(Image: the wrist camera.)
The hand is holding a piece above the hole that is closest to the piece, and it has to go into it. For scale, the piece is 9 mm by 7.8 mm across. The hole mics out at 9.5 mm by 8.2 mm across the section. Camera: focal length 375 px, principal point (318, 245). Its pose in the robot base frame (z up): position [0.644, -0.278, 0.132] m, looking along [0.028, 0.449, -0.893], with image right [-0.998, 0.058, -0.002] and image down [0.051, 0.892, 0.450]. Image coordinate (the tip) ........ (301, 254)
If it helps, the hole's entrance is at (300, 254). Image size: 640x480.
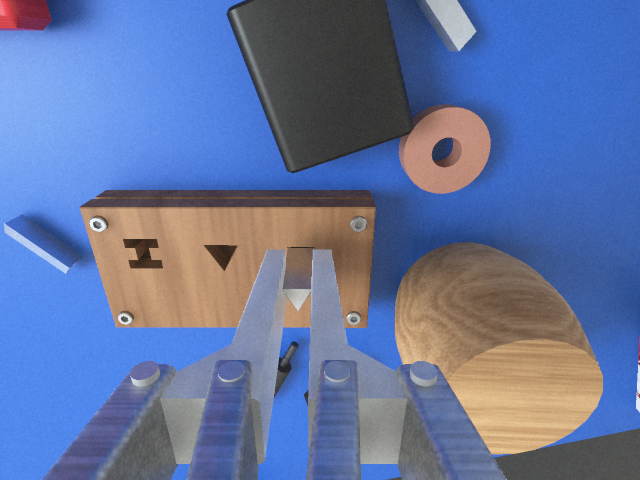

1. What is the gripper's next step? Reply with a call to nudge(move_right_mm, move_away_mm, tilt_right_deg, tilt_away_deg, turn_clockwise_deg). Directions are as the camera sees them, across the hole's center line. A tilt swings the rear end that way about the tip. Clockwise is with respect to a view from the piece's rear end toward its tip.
nudge(-0.1, 0.1, 0, 0, 0)

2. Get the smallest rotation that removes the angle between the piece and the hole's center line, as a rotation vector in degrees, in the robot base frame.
[0, 0, 0]

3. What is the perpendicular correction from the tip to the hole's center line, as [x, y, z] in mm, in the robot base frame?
[0.1, 0.1, 0.0]

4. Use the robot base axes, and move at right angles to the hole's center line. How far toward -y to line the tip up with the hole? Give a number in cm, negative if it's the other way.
-0.01
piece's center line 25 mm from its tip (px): (297, 295)
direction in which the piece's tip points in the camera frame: [0.00, -0.45, 0.89]
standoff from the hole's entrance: 0.02 cm
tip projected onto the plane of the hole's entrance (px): (301, 254)
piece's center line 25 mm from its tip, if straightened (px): (297, 295)
